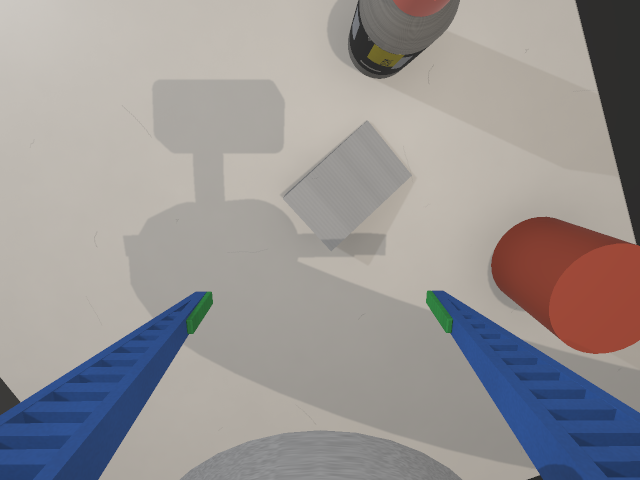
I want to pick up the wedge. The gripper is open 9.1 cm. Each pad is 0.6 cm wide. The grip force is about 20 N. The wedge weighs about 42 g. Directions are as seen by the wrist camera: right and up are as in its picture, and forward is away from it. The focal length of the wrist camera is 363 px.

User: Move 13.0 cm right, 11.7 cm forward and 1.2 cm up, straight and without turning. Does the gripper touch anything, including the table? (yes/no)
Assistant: yes
